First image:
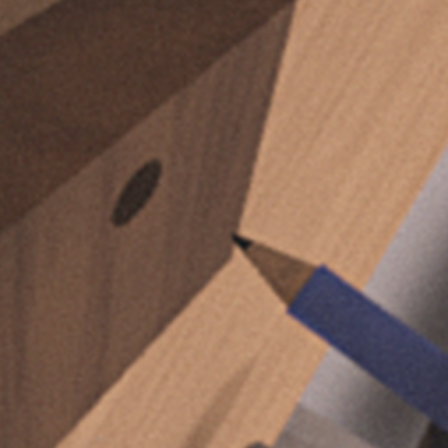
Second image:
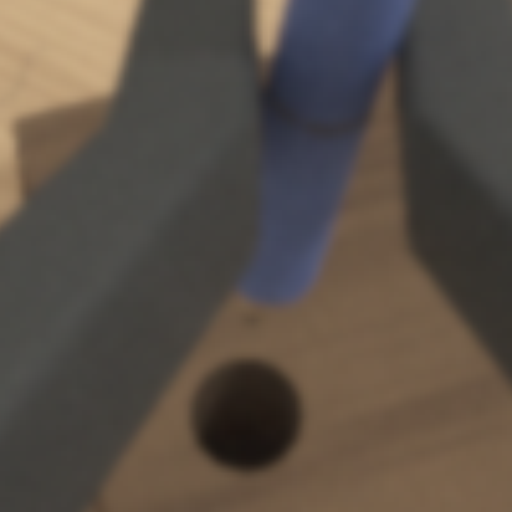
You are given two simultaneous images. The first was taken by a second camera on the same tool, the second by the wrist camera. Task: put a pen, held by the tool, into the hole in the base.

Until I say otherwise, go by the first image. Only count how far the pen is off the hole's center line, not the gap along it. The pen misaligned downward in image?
No

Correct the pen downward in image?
Yes

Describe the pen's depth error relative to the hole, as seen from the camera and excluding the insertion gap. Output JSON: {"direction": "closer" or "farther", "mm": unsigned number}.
{"direction": "farther", "mm": 2.6}

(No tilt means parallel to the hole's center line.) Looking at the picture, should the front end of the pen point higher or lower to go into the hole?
lower

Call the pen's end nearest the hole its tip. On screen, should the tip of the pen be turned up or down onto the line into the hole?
down

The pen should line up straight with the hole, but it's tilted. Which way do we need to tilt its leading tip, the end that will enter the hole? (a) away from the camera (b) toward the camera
a
